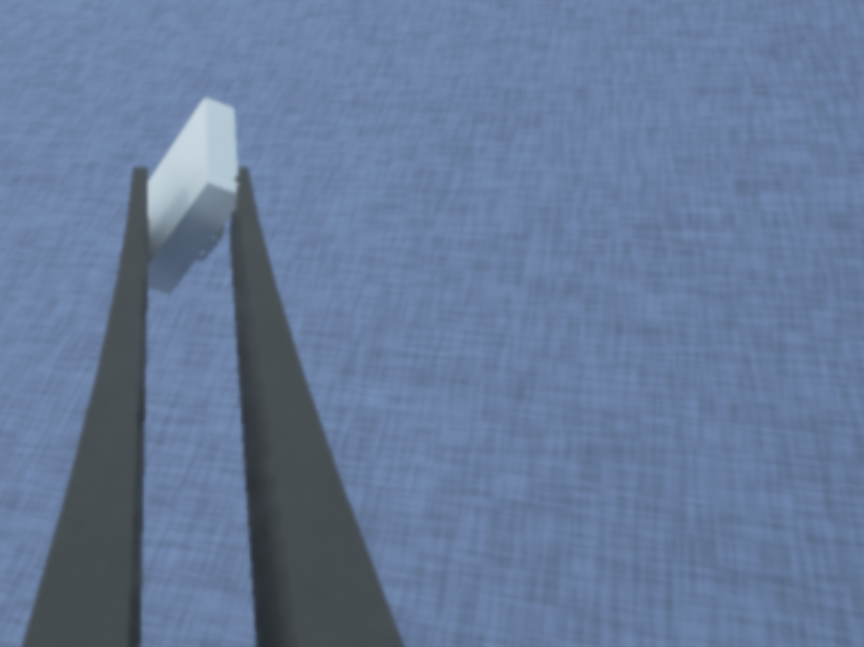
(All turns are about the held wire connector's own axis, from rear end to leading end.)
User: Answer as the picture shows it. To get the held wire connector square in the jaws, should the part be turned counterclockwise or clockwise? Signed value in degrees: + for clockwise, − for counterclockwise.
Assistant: -26

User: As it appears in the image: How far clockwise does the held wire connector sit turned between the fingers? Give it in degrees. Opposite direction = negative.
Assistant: 26

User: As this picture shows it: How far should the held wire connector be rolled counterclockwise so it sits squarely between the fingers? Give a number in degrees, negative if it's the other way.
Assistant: 26
